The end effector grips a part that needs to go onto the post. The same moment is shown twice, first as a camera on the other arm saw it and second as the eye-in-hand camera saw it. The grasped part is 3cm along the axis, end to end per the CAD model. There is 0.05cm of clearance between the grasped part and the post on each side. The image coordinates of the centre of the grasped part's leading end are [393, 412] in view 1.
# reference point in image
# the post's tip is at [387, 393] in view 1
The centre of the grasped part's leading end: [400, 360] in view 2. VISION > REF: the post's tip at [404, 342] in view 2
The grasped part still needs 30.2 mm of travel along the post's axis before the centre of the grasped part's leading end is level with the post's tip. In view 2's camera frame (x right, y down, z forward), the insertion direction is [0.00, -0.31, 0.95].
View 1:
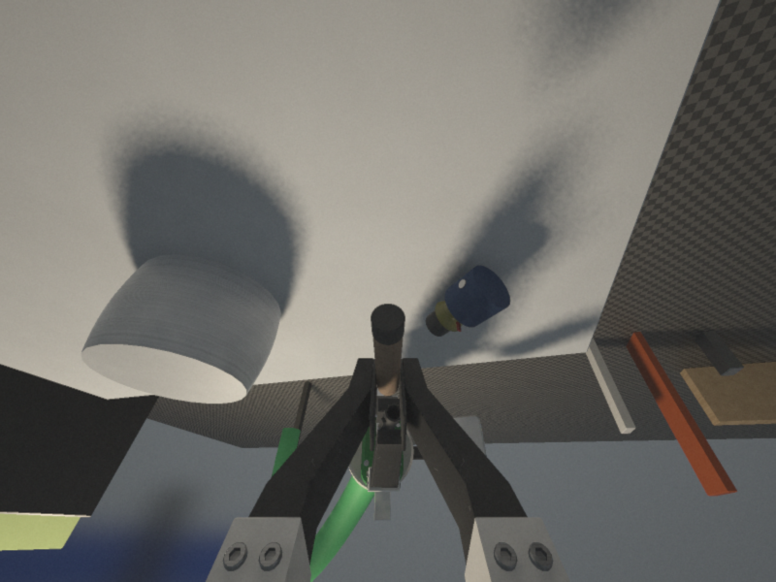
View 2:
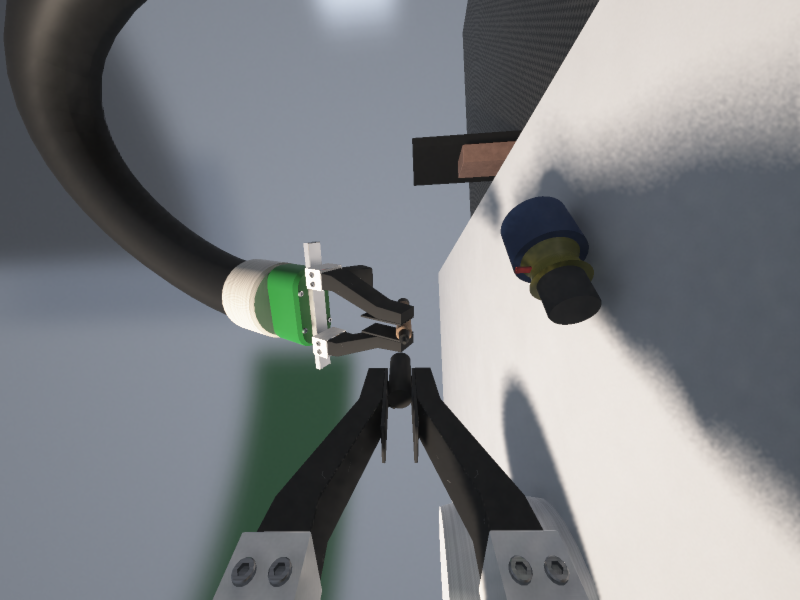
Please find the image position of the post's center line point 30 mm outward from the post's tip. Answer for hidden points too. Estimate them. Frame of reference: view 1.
[387, 407]
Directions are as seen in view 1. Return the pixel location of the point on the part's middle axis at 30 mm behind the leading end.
[388, 423]
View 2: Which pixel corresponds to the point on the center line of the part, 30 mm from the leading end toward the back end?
[399, 399]
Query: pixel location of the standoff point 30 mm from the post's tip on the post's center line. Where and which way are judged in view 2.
[405, 366]
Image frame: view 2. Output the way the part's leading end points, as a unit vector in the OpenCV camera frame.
[0.02, -0.42, 0.91]
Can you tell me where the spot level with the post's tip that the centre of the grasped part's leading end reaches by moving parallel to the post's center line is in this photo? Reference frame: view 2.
[400, 337]
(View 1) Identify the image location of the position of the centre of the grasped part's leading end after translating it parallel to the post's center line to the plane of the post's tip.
[394, 398]
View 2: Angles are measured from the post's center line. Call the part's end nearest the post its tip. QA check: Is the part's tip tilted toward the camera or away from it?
The tip is tilted 7° toward the camera.
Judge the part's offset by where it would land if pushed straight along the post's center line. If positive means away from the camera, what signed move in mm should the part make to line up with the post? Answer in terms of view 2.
+4 mm
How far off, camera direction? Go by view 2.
4 mm too close to the camera.
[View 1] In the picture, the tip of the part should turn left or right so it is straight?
left
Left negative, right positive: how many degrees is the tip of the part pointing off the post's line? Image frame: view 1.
7°
